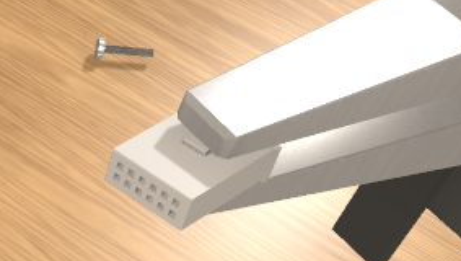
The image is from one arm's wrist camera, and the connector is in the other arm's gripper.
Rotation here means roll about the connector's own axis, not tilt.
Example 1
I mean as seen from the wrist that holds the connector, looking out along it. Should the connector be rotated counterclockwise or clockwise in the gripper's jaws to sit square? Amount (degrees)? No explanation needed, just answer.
counterclockwise, 5°

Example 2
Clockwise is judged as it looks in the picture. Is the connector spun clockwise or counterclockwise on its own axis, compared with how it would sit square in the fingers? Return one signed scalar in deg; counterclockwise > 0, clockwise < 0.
5
